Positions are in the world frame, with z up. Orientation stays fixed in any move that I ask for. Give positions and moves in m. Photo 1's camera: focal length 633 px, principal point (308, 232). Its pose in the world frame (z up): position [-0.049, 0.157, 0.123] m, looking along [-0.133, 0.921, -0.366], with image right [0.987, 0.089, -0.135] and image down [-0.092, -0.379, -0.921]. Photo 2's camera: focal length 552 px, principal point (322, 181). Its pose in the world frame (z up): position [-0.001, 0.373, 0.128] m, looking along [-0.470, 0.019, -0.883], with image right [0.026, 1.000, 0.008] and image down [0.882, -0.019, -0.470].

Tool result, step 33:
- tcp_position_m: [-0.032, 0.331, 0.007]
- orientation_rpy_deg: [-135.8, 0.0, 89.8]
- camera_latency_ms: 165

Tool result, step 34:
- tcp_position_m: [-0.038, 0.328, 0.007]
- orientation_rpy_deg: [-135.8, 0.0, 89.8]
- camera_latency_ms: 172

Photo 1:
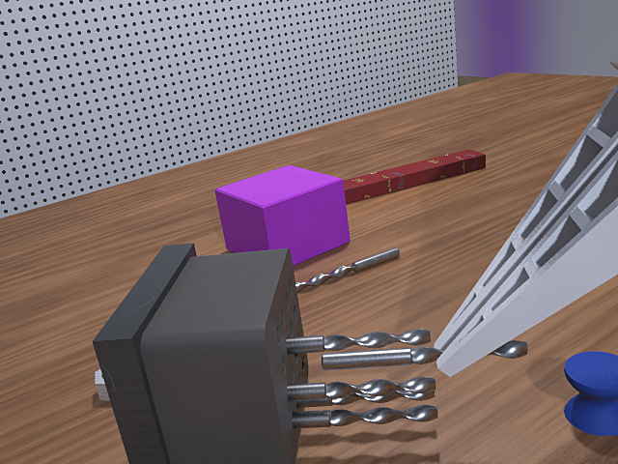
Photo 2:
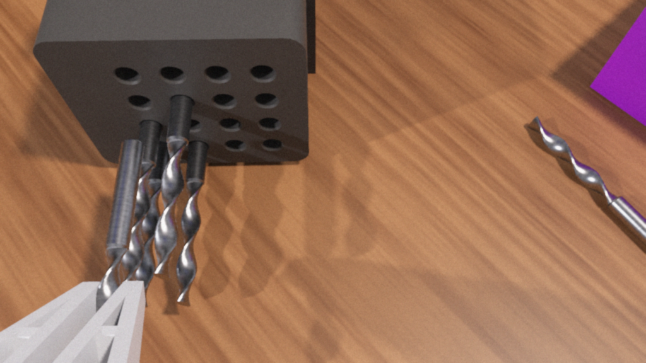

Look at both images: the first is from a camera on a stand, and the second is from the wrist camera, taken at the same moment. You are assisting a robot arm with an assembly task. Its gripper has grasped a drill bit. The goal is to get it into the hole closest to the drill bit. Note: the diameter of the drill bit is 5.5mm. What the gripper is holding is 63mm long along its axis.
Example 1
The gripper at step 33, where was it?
[-0.032, 0.331, 0.007]
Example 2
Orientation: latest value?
[-135.8, 0.0, 89.8]
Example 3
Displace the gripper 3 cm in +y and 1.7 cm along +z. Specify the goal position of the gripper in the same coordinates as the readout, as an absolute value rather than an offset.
[-0.038, 0.358, 0.024]
